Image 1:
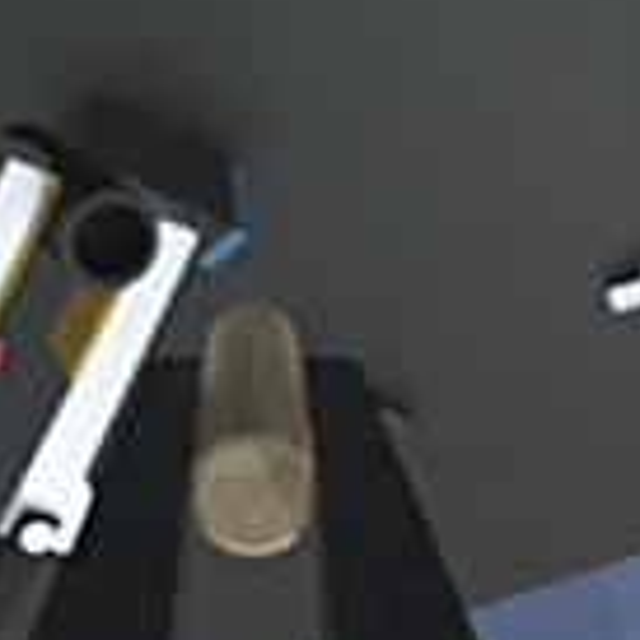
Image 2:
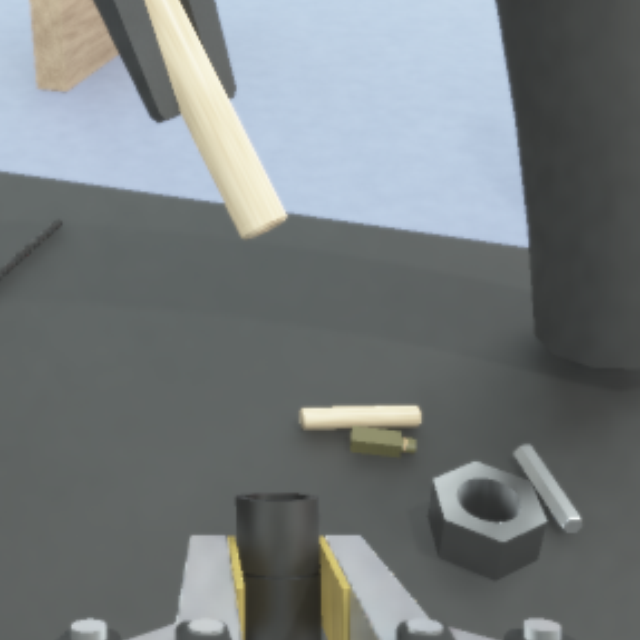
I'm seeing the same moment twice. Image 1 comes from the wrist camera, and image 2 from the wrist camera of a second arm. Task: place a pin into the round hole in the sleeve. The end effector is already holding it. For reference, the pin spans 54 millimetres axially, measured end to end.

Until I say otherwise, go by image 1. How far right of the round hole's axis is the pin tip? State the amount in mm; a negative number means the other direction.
-0.1
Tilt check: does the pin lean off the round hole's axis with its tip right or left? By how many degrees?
Right, 24°
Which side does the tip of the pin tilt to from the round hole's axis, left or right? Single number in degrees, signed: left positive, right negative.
-24
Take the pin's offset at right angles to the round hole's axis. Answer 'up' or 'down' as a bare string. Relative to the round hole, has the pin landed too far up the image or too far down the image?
up
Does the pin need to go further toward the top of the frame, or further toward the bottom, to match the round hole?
Further toward the bottom
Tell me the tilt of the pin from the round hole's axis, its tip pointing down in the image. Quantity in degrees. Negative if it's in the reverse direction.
10
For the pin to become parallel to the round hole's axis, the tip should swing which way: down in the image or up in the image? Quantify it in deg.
Up, 10°
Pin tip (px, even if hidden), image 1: [253, 343]
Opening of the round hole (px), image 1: [111, 242]
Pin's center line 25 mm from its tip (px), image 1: [253, 398]
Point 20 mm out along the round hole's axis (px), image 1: [161, 284]
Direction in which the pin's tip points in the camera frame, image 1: [0.00, -0.24, 0.97]
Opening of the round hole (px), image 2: [277, 496]
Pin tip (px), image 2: [265, 230]
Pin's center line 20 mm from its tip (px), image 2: [220, 138]
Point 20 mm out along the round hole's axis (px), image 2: [275, 386]
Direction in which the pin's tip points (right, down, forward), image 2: [0.43, 0.89, -0.11]
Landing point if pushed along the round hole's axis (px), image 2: [269, 495]
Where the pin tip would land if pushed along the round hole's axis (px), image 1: [110, 225]
